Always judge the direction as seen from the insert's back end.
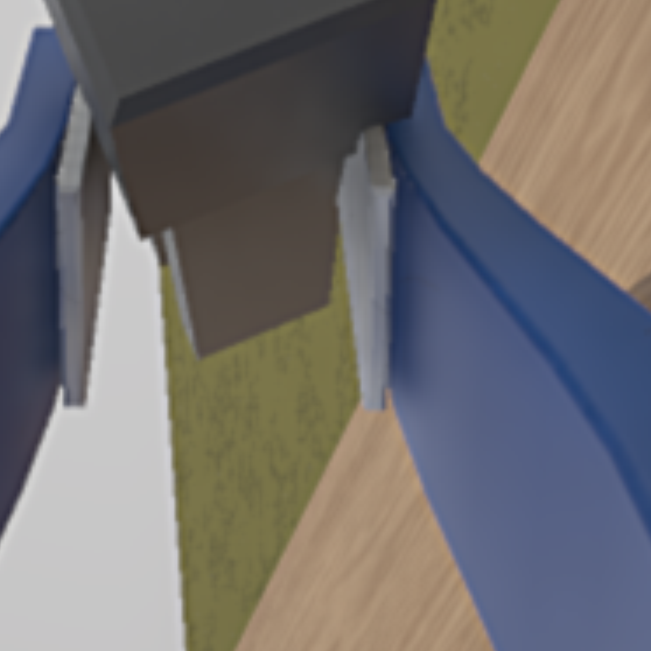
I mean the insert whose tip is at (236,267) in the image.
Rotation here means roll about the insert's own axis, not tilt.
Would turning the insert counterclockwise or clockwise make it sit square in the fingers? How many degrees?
clockwise, 23°
